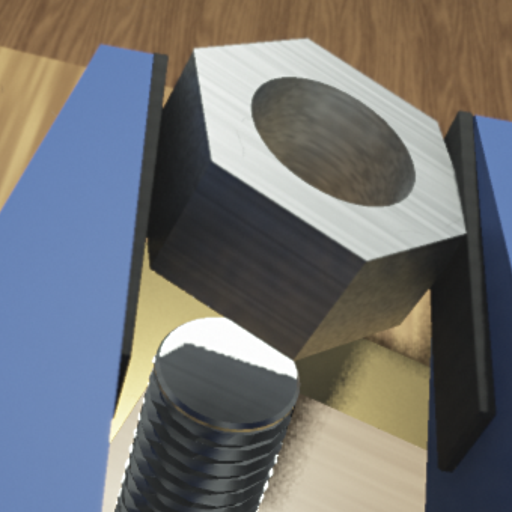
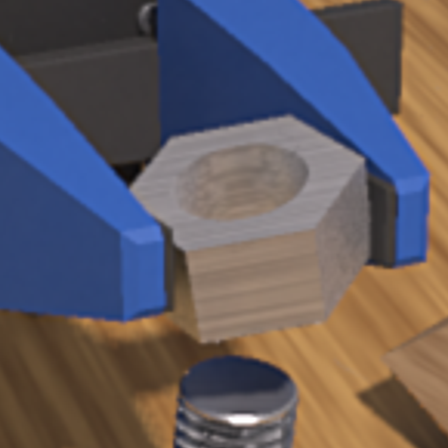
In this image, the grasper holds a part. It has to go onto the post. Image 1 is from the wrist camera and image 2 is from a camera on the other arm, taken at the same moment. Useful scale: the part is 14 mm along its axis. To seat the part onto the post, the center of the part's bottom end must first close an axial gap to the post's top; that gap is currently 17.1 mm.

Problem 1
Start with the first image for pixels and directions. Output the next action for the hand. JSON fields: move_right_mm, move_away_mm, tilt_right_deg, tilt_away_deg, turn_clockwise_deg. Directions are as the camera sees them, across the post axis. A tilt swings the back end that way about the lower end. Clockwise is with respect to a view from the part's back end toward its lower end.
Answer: {"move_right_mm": 0.1, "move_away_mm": -0.8, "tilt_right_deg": -13, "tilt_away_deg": -2, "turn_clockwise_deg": 0}
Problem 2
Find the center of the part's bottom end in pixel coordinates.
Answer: [267, 242]
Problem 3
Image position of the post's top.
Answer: [228, 368]
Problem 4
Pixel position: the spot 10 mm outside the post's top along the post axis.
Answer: [250, 300]
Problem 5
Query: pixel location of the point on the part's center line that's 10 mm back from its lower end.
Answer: [315, 168]
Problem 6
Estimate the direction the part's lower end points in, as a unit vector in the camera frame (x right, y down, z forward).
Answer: [-0.42, 0.67, 0.62]
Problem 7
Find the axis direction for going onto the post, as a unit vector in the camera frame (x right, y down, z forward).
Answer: [-0.21, 0.74, 0.65]
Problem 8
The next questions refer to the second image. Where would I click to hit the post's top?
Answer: [238, 385]
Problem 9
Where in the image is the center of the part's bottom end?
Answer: [252, 274]
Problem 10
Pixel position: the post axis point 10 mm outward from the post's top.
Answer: [245, 319]
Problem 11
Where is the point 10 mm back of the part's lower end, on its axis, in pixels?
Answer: [243, 206]
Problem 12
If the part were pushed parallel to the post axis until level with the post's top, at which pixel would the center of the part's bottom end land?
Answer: [241, 389]
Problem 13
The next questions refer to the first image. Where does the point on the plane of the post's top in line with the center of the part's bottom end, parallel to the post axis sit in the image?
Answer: [229, 363]
